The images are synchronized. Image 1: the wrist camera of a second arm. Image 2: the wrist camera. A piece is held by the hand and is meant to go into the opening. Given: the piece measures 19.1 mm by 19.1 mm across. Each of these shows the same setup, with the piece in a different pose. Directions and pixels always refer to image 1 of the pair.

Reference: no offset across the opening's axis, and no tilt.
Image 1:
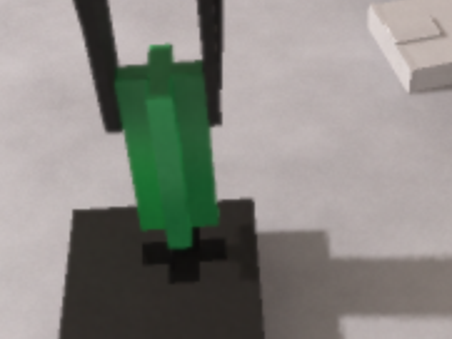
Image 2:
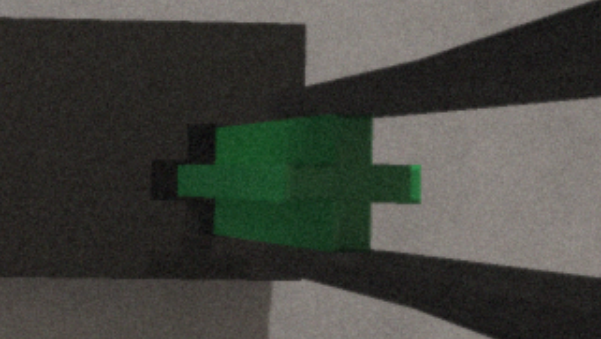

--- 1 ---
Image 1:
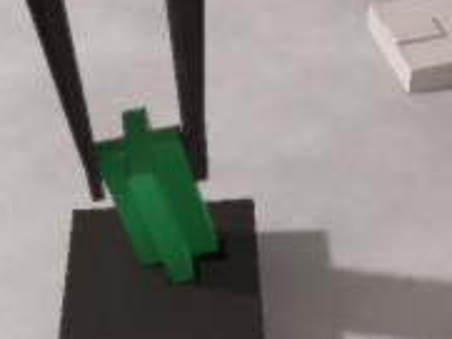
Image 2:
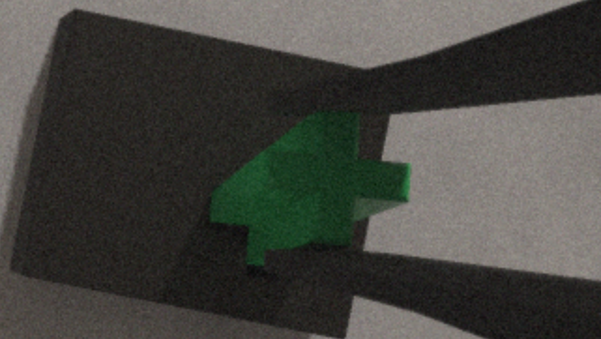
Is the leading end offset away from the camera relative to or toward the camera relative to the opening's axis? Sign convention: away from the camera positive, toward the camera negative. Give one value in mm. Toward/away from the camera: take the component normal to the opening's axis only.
-1.4
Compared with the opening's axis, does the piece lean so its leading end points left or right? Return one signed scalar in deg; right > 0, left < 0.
7
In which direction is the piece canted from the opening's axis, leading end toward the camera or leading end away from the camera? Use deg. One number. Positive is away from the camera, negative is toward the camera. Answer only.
12
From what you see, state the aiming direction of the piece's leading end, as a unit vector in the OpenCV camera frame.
[0.17, 0.47, 0.87]

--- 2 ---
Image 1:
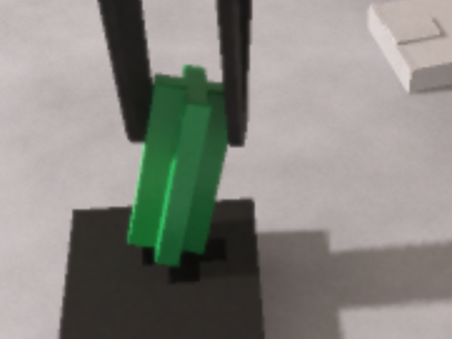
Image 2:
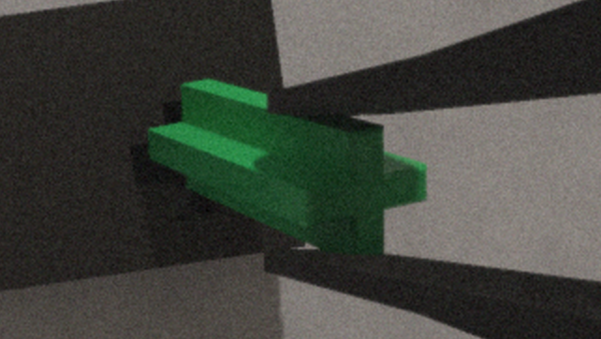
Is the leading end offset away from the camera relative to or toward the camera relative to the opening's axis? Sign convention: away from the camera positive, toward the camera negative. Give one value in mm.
0.8
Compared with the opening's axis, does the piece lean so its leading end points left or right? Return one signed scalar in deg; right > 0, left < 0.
-16
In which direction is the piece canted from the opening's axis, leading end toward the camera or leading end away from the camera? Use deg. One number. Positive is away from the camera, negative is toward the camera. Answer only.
-8
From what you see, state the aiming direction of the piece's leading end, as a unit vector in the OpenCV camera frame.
[-0.19, 0.76, 0.62]

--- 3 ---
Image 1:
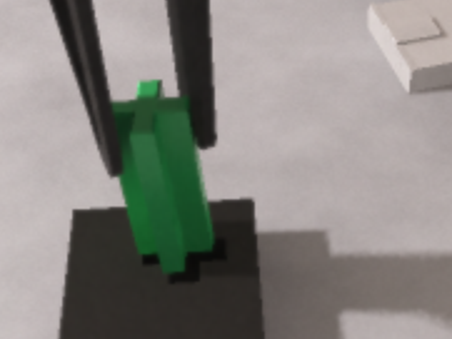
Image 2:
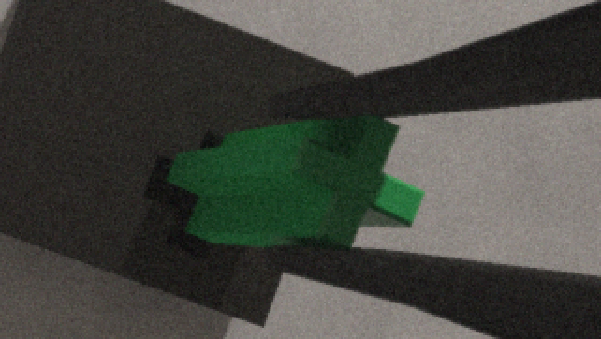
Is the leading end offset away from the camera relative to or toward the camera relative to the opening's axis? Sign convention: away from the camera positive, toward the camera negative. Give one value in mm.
1.5
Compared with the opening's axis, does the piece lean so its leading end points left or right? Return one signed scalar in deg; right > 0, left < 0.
3
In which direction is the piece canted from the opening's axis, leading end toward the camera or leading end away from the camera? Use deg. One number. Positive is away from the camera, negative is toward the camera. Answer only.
0
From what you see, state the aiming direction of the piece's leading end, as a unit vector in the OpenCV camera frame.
[0.12, 0.65, 0.75]
